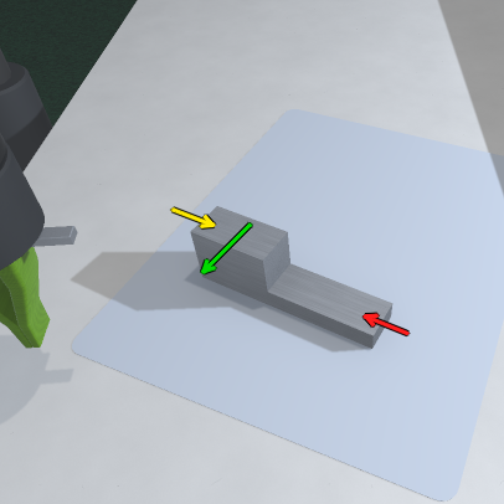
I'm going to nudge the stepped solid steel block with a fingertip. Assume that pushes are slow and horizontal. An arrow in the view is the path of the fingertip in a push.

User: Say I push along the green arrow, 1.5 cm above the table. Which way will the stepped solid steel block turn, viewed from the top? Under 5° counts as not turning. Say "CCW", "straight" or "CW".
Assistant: CCW
